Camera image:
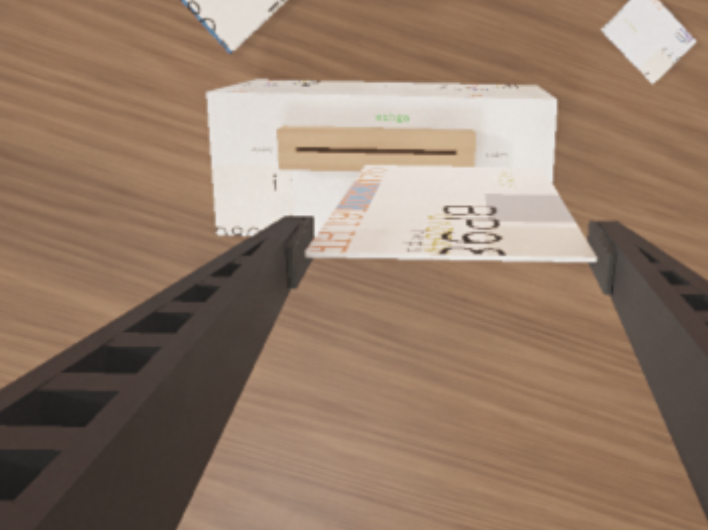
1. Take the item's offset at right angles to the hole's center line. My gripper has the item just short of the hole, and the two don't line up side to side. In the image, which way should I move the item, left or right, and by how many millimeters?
Left, 26 mm
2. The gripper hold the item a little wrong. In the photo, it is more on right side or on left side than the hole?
Right side
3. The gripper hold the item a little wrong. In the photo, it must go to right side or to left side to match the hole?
Left side
